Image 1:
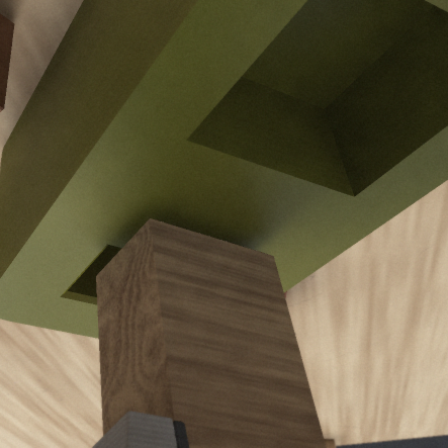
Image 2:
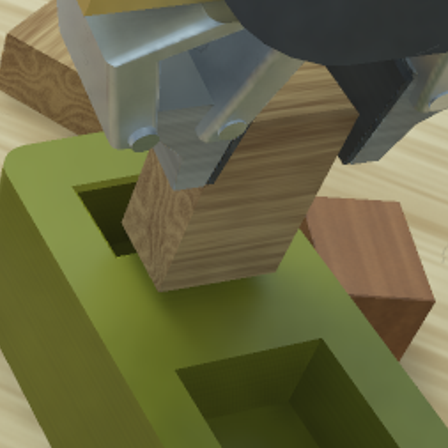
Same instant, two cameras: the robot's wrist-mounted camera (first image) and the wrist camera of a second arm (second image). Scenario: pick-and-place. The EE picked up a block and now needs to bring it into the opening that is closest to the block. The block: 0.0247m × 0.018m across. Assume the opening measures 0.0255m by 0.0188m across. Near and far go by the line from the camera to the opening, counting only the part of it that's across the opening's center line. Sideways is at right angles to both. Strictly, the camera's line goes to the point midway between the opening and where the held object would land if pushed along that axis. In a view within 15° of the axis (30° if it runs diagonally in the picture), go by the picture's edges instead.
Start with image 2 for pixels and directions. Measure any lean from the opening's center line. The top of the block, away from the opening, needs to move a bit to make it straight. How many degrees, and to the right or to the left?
2° to the left
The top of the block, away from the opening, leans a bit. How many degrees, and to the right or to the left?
2° to the right
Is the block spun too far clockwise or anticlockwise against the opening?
clockwise
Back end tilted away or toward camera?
toward
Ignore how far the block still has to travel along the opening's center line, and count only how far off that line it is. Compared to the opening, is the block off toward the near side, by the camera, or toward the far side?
Toward the near side, 10.1 mm.
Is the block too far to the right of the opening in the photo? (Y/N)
Y
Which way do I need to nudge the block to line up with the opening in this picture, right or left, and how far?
Left, 10.4 mm
